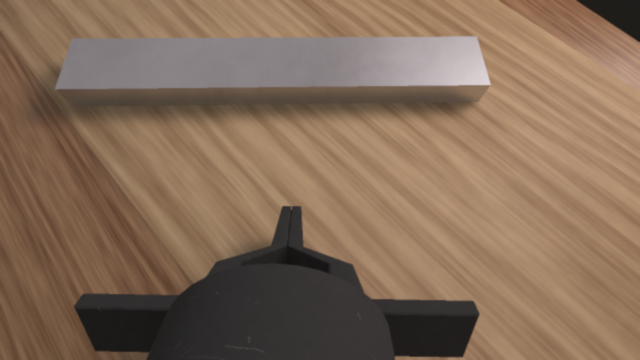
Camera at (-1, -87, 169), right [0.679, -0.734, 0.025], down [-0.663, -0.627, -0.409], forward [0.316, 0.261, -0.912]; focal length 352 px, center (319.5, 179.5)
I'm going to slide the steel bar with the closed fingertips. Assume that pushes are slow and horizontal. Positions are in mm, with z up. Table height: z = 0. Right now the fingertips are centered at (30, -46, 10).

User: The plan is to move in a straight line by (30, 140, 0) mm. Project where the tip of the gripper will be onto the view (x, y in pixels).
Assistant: (161, 32)

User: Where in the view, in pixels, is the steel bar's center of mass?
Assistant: (279, 70)

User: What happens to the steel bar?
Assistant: It slides, and turns clockwise by about 20° (seen from above).

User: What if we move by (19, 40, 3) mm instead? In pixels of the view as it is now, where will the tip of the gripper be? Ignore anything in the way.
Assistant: (260, 141)
